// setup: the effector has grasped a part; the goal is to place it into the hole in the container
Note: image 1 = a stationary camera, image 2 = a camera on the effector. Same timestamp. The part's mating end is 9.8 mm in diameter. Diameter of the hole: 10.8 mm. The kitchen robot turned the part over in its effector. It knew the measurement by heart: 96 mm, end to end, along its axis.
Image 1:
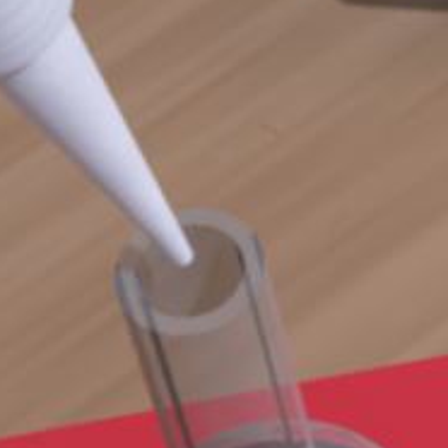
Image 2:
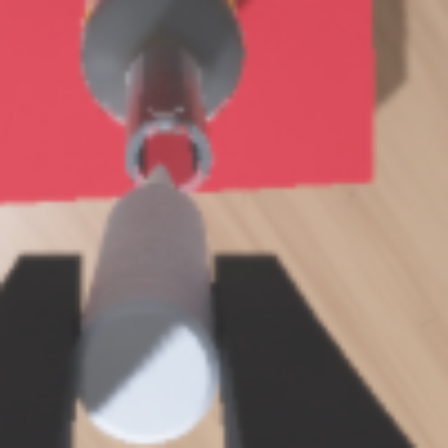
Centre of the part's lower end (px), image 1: (183, 257)
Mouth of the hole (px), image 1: (189, 270)
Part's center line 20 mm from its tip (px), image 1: (105, 152)
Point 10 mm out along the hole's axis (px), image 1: (172, 213)
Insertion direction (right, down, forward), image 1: [0.08, 0.62, 0.78]
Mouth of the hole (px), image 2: (168, 159)
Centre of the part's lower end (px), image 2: (160, 170)
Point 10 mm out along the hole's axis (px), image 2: (170, 182)
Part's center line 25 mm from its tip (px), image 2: (157, 202)
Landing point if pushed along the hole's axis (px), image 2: (159, 159)
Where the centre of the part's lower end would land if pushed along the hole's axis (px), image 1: (190, 283)
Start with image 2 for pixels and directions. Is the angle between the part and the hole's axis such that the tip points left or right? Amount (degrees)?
1.1° right
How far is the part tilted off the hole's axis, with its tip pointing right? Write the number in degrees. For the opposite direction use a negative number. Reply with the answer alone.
+1.1
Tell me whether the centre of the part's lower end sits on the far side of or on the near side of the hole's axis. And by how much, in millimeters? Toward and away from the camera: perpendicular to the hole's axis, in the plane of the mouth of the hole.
0 mm
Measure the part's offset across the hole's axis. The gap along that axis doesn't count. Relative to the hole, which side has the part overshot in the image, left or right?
Left
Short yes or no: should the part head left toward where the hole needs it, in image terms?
No
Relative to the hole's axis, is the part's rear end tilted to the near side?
Yes
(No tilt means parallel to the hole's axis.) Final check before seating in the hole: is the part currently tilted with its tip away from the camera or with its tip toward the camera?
It is tilted with its tip 11.7° away from the camera.
